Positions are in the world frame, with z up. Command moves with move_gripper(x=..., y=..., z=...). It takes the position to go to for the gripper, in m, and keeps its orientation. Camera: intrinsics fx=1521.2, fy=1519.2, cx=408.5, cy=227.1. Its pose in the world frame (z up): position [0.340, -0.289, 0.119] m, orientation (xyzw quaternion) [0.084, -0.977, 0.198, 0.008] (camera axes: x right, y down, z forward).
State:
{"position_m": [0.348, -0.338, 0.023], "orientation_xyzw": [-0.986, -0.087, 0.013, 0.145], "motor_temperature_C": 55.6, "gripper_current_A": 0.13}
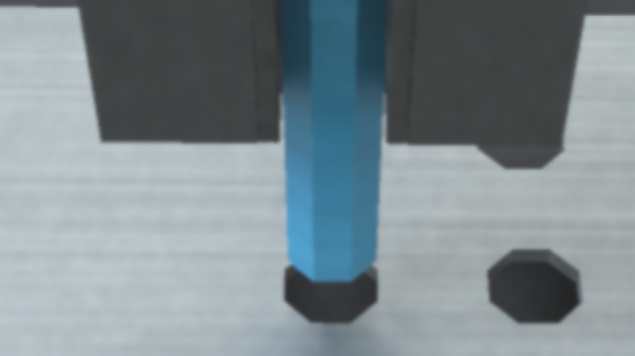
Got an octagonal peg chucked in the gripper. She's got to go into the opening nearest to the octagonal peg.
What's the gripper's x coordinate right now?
0.348 m
